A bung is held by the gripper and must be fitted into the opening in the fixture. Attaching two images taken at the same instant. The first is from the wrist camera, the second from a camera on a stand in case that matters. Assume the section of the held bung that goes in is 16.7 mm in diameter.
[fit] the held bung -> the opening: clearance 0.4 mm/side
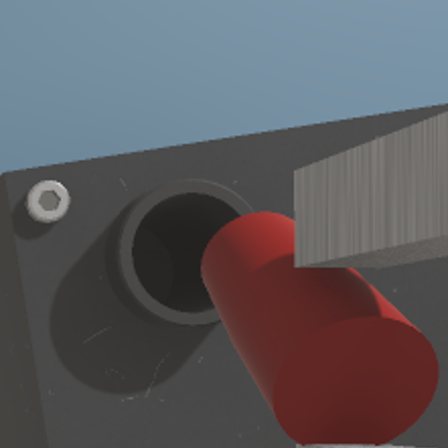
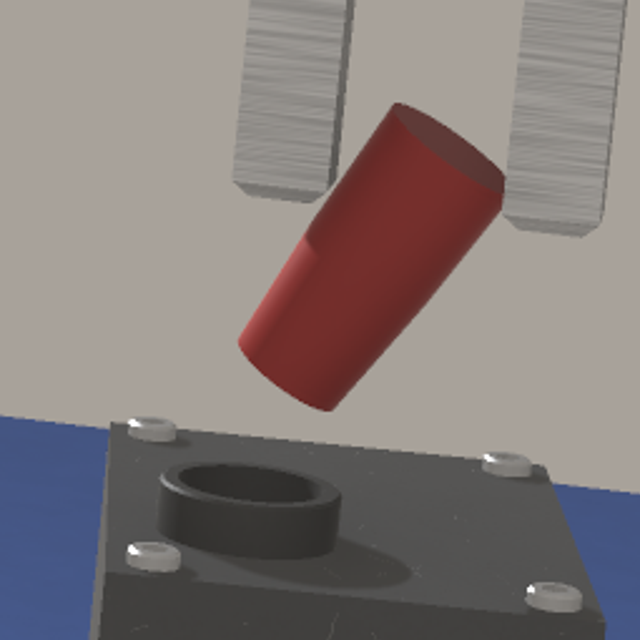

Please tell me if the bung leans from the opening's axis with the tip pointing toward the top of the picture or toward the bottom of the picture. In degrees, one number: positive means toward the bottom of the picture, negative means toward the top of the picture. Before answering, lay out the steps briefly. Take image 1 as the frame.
Tip at (255, 260)
30 mm back along its center line: (340, 369)
If it were straight, that would be at (364, 234)
The difference has a component of 126.5 px toward the bottom of the picture
At about 8.89 px/mm, that's 126.5 / 8.89 = 14.2 mm
Its tail end leans asin(14.2 / 30) = 28° that way, so its tip points toward the top of the picture
Answer: -28
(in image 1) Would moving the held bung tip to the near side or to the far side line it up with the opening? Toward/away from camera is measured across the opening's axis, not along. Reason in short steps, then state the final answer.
Image 1: tip at (255, 260), opening at (192, 252)
Image 2: tip at (286, 373), opening at (251, 483)
Let g be the gap along the axis, d the offset away from image 1's camera, and s the offset downward in image 1
s ≈ 3.3 mm
In image 1 it looks 7.2 mm out along the axis: 0.35 g + 0.94 d - 0.02 s = 7.2
In image 2 it looks 13.4 mm out along the axis: 0.97 g + 0.23 d + 0.04 s = 13.4
Solving: g = 13.0 mm, d = 2.9 mm
Answer: near side
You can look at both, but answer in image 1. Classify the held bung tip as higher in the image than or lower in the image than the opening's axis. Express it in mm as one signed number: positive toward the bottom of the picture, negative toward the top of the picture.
+3.3
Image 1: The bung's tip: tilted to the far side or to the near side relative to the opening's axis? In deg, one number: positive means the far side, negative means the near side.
+10
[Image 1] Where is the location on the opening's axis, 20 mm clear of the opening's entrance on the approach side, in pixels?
(248, 236)
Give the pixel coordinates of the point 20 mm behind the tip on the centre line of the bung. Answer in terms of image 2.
(383, 242)
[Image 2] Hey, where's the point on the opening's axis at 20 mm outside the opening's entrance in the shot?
(267, 319)
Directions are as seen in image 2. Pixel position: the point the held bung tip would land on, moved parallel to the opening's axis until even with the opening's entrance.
(275, 479)
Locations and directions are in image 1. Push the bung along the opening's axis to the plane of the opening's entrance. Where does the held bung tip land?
(218, 269)
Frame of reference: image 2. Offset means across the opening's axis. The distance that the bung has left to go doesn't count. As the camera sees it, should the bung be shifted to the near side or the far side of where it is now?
the near side
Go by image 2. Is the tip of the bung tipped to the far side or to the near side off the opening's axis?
far side
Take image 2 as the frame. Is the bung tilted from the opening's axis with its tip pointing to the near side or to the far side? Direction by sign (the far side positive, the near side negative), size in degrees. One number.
+5
